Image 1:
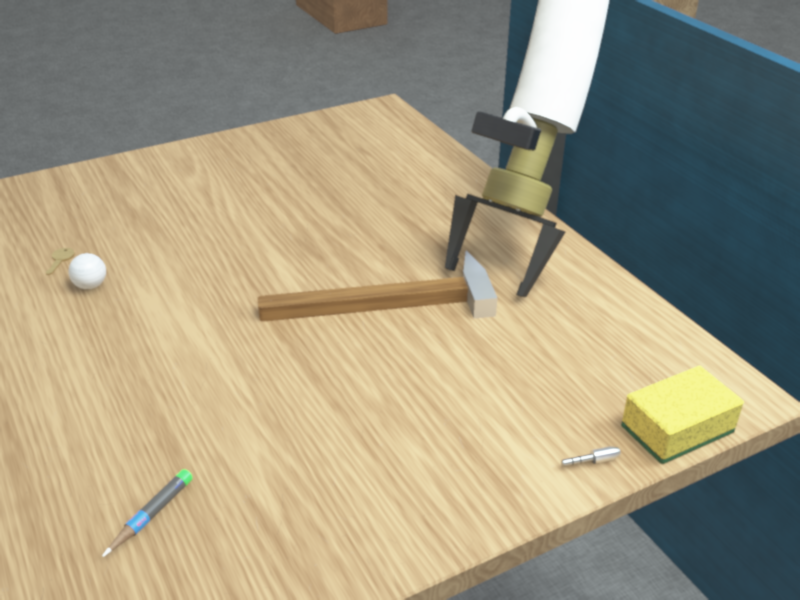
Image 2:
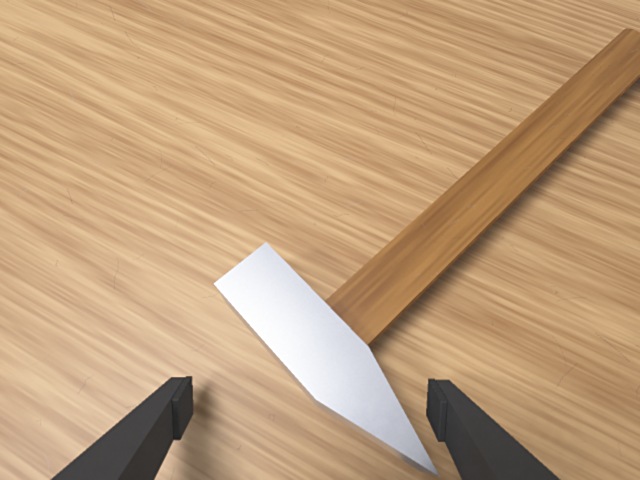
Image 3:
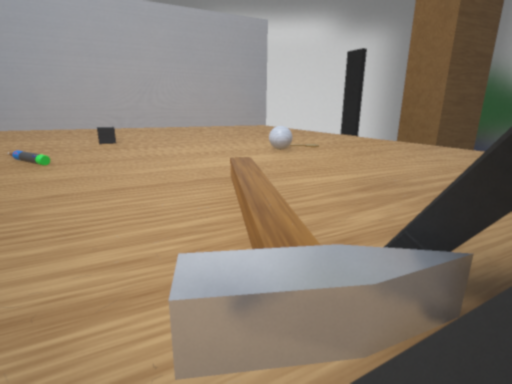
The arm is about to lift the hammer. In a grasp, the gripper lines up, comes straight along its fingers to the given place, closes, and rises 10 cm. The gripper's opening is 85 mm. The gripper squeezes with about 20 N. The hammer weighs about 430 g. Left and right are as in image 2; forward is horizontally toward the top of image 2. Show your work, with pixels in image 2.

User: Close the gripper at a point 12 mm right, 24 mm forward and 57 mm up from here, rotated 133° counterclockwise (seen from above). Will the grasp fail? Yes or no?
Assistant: Open fingertips: (254, 179) and (481, 401)
Their height above the table: 66 mm
Way in: clear.
Between the pads: nothing. They close 45 mm short of it.
Answer: Yes
